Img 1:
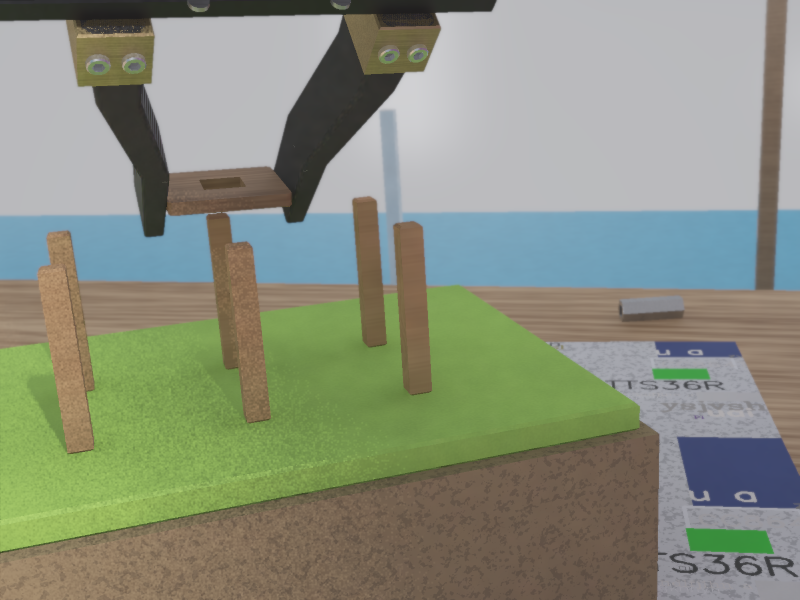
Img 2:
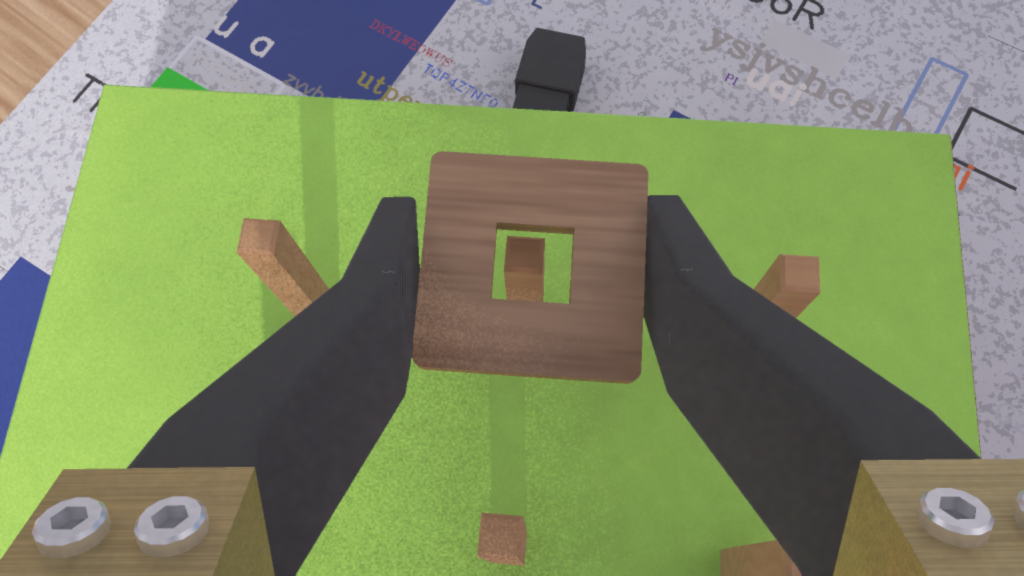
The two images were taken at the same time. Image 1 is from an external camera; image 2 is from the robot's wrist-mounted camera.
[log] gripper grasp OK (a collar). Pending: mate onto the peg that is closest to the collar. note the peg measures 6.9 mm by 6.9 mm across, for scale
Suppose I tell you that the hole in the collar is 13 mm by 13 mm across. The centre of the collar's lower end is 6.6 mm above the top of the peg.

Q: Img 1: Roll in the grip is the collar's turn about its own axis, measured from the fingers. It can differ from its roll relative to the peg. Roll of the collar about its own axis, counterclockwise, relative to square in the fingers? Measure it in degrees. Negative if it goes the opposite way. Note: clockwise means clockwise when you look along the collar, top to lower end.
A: -5

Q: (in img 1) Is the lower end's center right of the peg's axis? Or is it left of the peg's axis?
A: right

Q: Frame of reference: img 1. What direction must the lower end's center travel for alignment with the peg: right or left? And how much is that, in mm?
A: 2.4 mm left
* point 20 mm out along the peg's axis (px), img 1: (210, 152)
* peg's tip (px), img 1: (217, 214)
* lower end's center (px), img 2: (532, 268)
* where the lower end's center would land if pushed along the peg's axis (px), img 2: (532, 281)
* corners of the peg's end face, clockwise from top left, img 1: (208, 214), (224, 212), (227, 215), (209, 217)
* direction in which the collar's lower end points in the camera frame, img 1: [0.00, 0.93, 0.36]
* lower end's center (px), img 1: (223, 196)

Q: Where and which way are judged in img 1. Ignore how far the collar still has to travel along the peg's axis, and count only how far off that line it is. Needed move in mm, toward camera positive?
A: -5.1 mm

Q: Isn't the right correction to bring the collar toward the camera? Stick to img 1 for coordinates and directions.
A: No
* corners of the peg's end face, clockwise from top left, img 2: (510, 238), (540, 240), (538, 268), (507, 266)
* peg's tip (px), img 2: (524, 253)
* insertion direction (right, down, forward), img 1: [0.06, 0.96, 0.28]
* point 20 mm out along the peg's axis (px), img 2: (522, 206)
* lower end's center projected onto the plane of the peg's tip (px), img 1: (225, 216)

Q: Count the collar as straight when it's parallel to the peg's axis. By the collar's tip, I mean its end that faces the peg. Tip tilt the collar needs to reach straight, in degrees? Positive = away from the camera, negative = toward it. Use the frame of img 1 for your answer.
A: -6°

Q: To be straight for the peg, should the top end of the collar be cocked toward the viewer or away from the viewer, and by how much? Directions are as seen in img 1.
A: Away from the viewer, 6°

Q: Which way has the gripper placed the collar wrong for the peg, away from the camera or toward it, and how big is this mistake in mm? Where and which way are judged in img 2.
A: Toward the camera, 5.5 mm.

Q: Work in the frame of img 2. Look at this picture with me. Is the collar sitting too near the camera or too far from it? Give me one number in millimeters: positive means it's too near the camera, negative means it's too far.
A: +5.5 mm

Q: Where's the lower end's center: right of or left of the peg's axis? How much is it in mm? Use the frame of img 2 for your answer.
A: 1.3 mm right

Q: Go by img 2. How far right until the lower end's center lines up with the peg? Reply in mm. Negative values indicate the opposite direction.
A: -1.3
